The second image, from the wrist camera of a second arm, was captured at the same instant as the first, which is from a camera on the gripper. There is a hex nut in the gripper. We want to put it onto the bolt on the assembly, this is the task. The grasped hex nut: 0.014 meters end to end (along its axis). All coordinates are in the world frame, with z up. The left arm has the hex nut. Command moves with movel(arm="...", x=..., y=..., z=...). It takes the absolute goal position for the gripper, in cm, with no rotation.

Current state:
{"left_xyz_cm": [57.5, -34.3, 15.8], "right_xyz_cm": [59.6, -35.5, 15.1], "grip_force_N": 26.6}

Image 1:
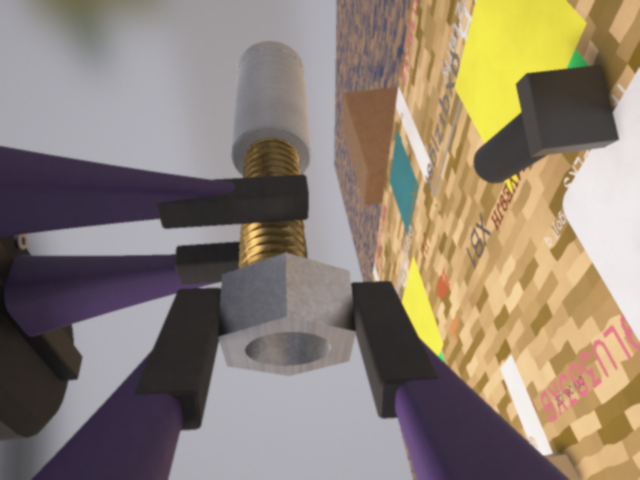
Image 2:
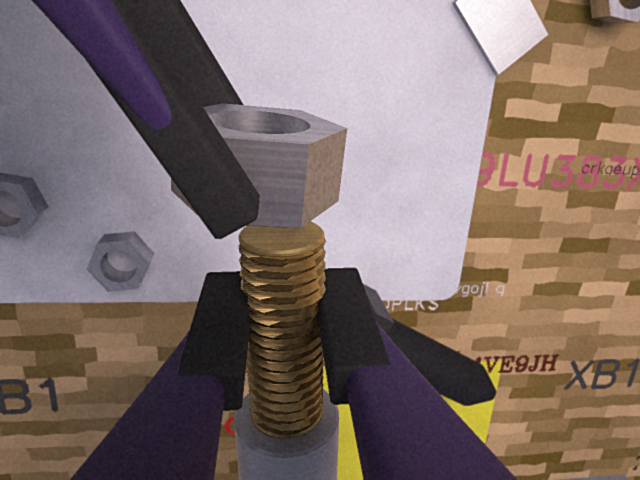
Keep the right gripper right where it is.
movel(arm="right", x=59.6, y=-35.5, z=15.1)
